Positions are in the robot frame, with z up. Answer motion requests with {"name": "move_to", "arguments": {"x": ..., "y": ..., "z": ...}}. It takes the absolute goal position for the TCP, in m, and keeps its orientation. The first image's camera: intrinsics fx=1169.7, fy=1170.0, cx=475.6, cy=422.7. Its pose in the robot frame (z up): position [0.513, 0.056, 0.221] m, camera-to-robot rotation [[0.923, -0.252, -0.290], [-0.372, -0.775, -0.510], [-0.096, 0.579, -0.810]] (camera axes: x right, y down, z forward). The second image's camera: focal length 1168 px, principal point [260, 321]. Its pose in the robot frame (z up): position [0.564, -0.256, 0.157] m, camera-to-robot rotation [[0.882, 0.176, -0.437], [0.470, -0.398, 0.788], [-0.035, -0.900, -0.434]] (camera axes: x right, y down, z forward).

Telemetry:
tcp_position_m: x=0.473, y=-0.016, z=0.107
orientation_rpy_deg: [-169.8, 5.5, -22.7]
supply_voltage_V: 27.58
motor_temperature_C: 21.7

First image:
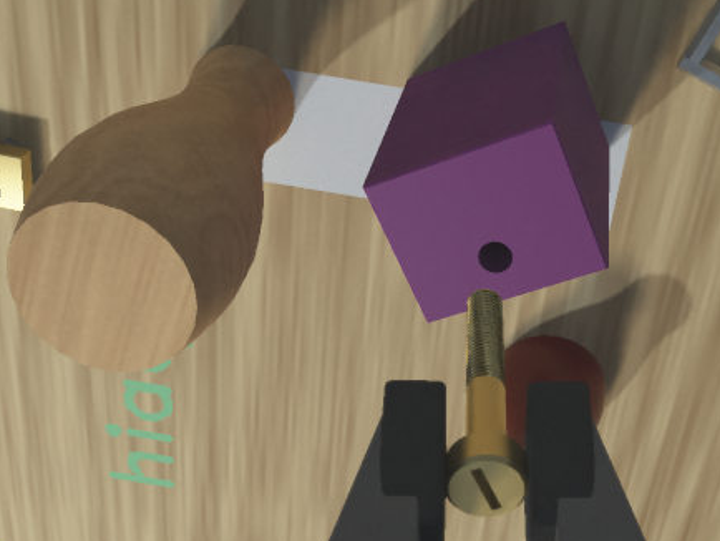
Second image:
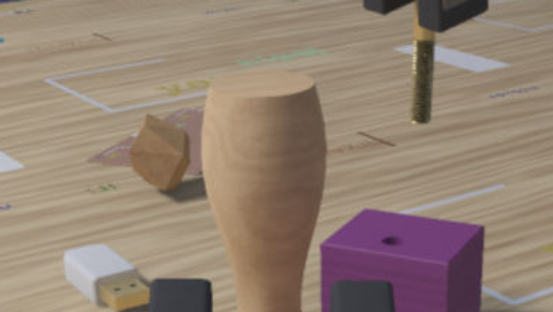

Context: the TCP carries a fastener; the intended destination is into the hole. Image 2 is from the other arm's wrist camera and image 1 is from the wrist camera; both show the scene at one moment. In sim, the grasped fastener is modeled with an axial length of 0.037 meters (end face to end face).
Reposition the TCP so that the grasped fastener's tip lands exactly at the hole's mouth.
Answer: {"name": "move_to", "arguments": {"x": 0.470, "y": -0.023, "z": 0.080}}

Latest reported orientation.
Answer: [-169.8, 5.5, -22.7]

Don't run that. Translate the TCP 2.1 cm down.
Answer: {"name": "move_to", "arguments": {"x": 0.473, "y": -0.016, "z": 0.086}}
